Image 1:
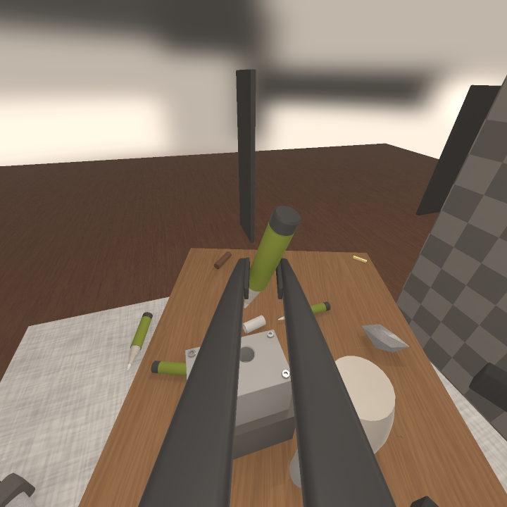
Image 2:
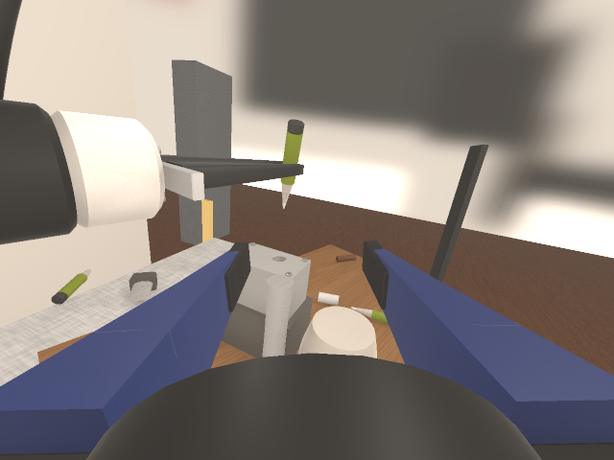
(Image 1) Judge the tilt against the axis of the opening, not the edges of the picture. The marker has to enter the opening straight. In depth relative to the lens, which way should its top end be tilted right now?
Away from the lens
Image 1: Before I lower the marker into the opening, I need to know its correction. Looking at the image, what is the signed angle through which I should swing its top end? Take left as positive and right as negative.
14°
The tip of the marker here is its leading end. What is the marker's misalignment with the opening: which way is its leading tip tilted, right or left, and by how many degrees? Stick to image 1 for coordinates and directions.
Left, 14 degrees
